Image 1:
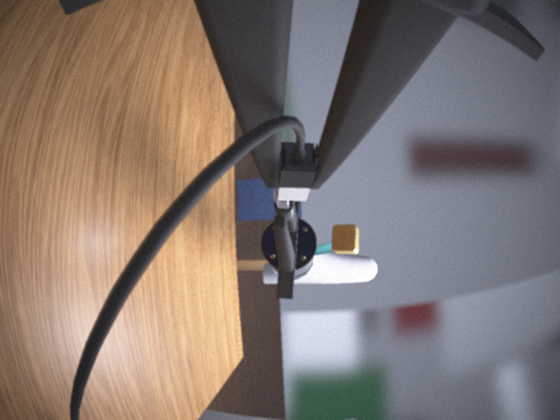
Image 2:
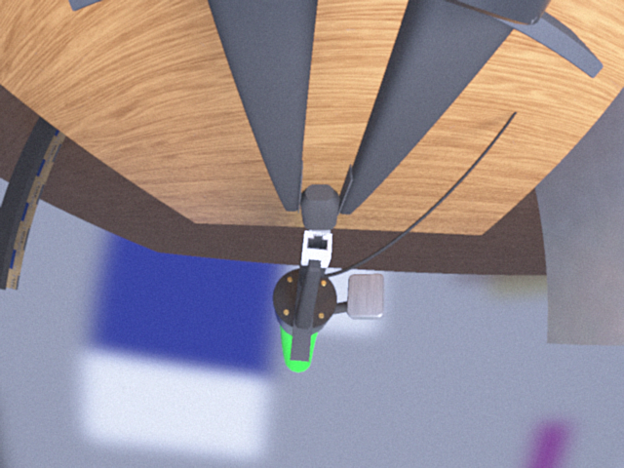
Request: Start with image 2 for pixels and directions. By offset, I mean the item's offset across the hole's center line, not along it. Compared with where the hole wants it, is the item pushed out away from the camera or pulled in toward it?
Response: Pushed out
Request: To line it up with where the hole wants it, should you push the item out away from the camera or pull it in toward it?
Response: Pull in
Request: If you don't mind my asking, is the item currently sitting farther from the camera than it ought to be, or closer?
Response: farther
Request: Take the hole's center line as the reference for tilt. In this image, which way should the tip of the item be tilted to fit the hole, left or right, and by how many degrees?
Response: Left, 5 degrees
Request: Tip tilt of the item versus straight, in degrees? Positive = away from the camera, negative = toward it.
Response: +7°
